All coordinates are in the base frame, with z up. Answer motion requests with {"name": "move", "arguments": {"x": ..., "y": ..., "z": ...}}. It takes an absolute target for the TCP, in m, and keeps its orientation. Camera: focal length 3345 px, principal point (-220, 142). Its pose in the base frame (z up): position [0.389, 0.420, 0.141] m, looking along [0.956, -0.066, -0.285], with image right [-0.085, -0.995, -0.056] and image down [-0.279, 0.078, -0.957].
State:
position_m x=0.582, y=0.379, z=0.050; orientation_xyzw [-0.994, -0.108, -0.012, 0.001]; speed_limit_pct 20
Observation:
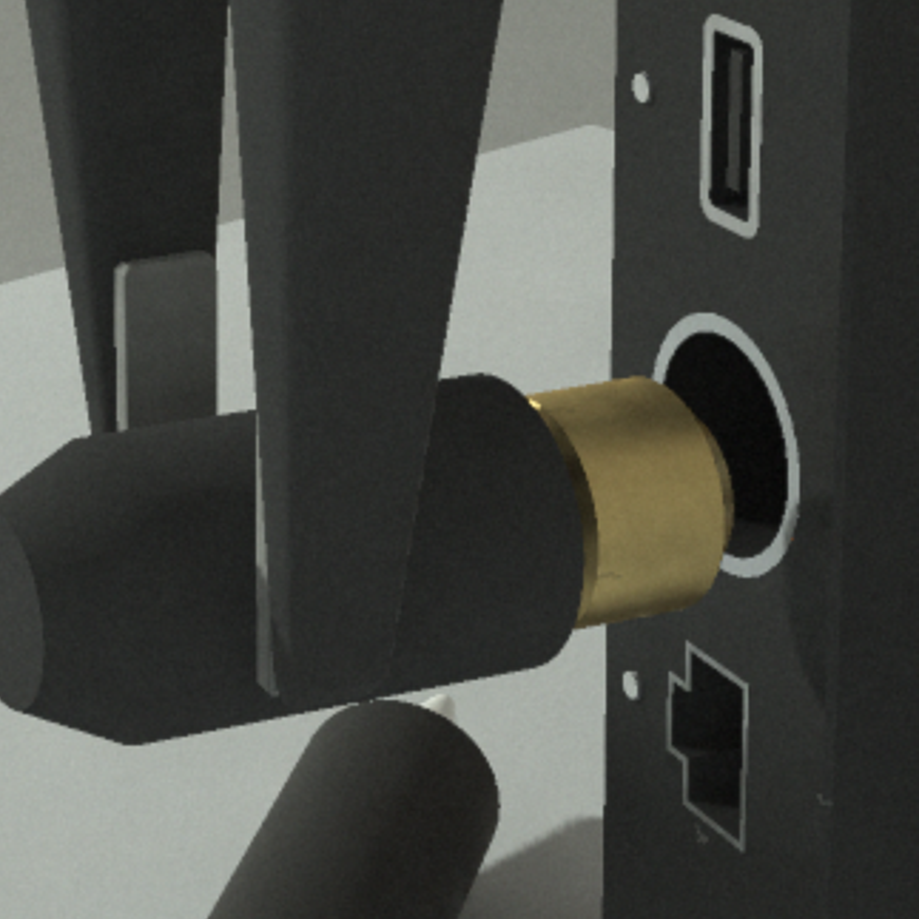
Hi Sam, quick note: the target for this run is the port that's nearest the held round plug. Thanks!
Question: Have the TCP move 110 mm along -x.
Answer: {"name": "move", "arguments": {"x": 0.472, "y": 0.379, "z": 0.050}}
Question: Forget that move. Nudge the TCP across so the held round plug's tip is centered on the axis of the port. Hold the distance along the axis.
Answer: {"name": "move", "arguments": {"x": 0.588, "y": 0.380, "z": 0.050}}
